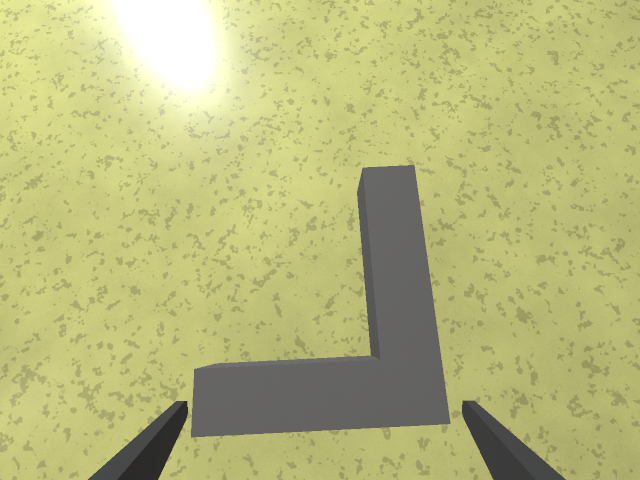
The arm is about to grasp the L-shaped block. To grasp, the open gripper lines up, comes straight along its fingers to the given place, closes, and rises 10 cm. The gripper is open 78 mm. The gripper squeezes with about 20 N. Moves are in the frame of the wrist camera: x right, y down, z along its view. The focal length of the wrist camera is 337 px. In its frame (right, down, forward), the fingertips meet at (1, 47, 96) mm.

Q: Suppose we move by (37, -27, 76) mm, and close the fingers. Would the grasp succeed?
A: Yes

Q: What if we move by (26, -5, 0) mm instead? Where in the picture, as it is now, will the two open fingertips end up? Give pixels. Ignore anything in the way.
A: (277, 388) and (553, 387)

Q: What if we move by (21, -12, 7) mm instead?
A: (267, 356) and (522, 355)

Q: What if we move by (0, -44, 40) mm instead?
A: (226, 248) and (420, 246)

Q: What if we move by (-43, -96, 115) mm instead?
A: (190, 163) and (314, 161)

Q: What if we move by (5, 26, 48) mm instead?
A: (242, 411) and (425, 411)

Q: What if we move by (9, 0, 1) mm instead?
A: (221, 404) and (493, 404)
